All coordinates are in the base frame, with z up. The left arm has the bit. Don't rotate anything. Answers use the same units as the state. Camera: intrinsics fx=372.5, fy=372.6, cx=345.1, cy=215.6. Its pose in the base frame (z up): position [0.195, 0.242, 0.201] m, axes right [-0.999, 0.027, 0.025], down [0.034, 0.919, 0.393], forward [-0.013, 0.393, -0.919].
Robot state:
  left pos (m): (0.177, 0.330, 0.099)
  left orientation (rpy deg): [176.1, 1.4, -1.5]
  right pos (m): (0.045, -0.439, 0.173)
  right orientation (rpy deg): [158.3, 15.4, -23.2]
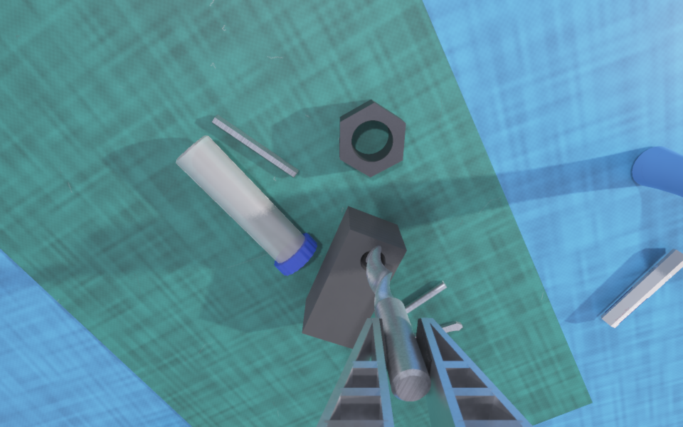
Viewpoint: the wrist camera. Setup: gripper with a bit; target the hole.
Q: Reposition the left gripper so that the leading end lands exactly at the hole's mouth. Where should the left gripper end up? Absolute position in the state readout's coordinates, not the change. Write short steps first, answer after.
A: Now at (0.177, 0.330, 0.099)
Move by (0.000, 0.004, -0.001)
x: 0.177 + 0.000 = 0.177
y: 0.330 + 0.004 = 0.334
z: 0.099 - 0.001 = 0.098
Answer: (0.177, 0.334, 0.098)
